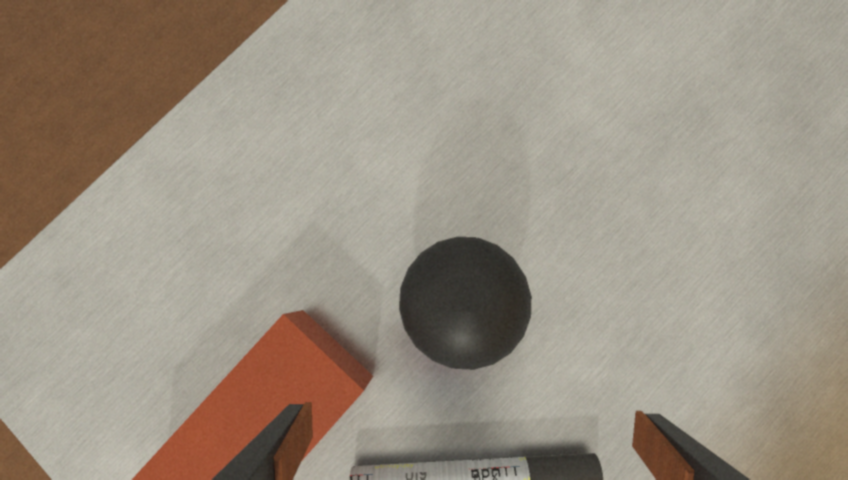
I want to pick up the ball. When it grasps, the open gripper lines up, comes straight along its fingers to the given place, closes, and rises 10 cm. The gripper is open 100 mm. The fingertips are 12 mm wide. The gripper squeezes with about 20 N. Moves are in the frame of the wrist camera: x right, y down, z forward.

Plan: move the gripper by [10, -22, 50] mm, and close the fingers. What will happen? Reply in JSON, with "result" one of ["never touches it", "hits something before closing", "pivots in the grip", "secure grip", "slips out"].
{"result": "never touches it"}

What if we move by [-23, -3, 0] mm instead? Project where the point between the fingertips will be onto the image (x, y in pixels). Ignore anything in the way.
[396, 413]

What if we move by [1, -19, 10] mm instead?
[472, 353]

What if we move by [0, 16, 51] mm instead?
[457, 407]

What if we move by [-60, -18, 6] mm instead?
[287, 361]

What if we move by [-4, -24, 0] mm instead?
[458, 346]

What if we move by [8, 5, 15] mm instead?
[489, 418]
